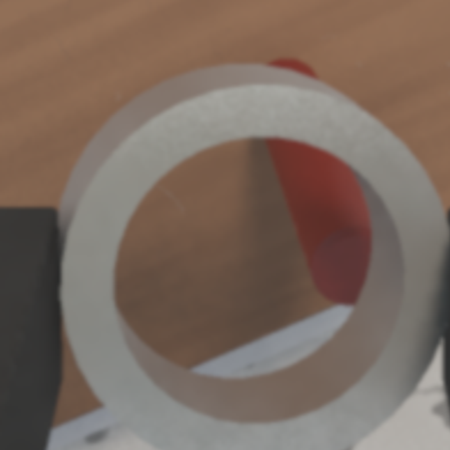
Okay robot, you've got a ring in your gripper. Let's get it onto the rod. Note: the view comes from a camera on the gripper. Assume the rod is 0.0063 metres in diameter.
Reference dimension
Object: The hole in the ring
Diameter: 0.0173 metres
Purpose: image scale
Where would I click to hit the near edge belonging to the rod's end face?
(345, 238)
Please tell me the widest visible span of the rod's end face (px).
73 px
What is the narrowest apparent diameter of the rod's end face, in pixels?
65 px
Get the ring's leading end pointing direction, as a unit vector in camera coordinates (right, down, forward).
[-0.14, -0.14, 0.98]
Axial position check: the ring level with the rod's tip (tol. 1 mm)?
No
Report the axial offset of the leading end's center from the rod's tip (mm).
12 mm
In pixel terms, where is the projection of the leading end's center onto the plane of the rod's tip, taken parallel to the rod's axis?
(219, 174)
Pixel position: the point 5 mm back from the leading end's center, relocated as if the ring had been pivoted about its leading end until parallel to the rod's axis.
(247, 279)
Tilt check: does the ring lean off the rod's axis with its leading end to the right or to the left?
Left
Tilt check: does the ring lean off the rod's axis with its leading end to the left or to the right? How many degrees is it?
Left, 5°
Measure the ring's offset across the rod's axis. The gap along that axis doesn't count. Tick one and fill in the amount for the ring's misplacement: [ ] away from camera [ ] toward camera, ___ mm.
Toward camera, 10 mm
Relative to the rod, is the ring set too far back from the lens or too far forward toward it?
Too far forward toward the lens, 10 mm.
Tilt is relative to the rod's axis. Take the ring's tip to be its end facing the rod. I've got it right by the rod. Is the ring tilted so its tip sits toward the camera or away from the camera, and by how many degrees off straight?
Tip away from the camera, 10°
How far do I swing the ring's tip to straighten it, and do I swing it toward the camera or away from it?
10°, toward the camera
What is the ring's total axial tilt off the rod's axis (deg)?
12°
